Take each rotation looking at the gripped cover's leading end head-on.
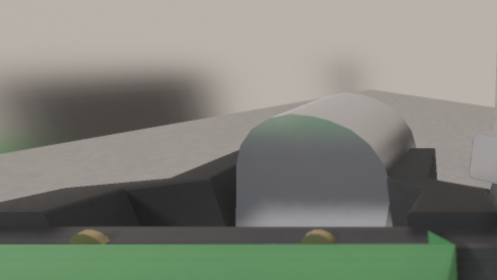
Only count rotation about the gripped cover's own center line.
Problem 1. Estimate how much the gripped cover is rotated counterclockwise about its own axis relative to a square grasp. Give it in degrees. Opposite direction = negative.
16
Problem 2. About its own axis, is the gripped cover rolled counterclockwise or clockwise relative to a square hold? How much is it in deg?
counterclockwise, 16°
